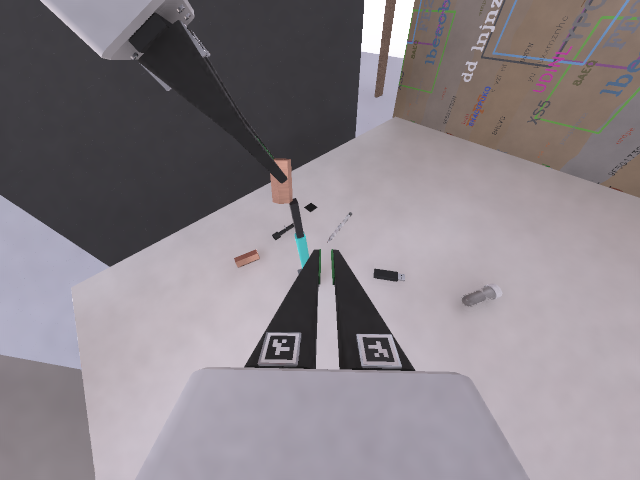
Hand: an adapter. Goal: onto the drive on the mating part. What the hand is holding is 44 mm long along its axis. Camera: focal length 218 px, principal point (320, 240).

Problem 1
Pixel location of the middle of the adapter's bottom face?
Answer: (282, 201)
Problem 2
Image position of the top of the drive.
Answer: (293, 201)
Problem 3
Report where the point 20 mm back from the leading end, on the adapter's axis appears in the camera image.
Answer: (281, 183)
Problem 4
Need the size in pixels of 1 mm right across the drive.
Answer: 0.9
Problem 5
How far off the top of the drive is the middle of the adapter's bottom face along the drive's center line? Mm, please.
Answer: 5 mm
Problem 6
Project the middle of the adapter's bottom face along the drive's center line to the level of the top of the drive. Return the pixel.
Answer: (283, 204)
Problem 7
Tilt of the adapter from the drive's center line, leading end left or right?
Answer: left
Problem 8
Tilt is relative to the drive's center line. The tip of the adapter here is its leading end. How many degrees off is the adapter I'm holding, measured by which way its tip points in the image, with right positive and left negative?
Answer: -9°
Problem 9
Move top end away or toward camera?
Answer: toward
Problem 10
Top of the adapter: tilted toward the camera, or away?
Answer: Away
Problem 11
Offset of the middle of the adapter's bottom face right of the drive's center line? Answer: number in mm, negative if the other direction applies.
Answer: -11
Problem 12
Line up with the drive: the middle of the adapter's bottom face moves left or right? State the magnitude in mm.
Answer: 11 mm right
